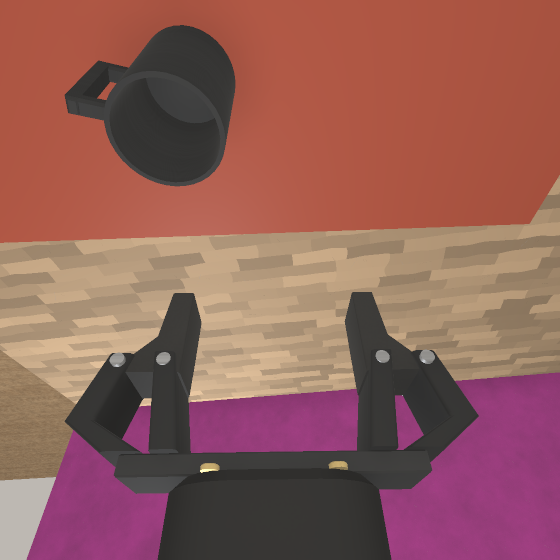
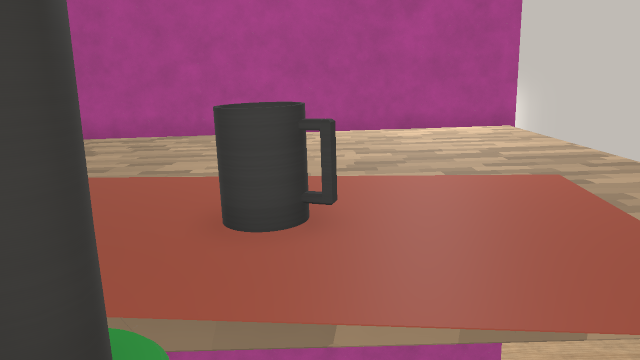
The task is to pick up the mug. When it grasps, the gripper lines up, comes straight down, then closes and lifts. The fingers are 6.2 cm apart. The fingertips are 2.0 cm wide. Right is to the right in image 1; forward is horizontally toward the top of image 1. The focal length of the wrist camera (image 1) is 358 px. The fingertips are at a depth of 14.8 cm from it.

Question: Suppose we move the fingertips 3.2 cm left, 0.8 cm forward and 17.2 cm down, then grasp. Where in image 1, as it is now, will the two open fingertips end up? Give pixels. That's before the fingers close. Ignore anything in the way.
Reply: [183, 111] and [270, 111]

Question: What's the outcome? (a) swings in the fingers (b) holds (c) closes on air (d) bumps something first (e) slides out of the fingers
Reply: b

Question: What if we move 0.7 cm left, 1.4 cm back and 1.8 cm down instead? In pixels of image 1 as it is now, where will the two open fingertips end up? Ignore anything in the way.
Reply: [193, 296] and [323, 295]

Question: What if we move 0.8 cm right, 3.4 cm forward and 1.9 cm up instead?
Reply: [197, 291] and [398, 290]
